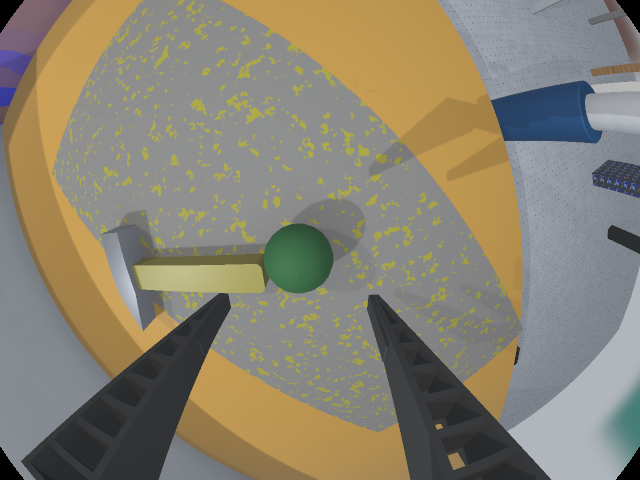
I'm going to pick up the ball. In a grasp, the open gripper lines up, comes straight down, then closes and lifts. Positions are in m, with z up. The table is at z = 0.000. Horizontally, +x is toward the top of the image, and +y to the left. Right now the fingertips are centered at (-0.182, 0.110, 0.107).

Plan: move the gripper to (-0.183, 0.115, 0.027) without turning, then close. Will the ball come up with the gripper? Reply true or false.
true

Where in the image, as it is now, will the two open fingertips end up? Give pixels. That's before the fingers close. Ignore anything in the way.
(259, 244) and (341, 244)
